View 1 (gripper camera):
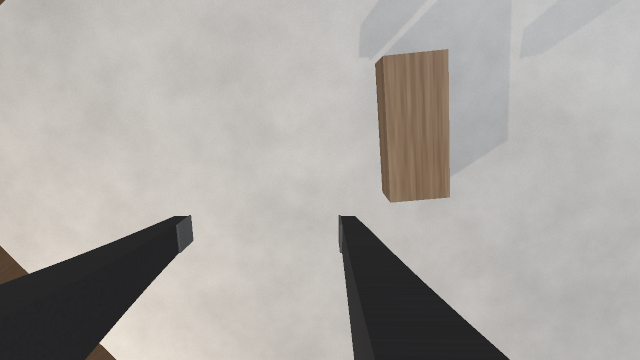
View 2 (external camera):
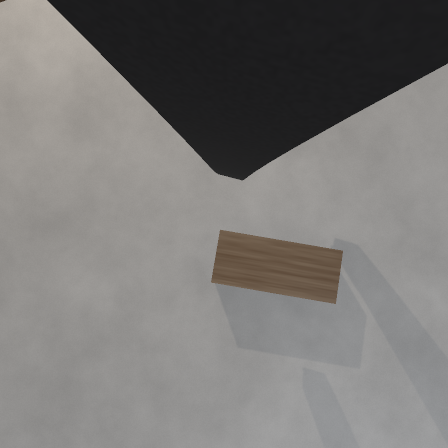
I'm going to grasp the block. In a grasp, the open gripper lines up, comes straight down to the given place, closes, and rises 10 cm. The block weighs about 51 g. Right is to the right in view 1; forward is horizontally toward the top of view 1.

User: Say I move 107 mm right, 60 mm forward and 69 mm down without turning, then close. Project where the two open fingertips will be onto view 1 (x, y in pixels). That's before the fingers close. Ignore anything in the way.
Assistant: (386, 107) and (495, 106)

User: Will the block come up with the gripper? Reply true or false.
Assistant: false
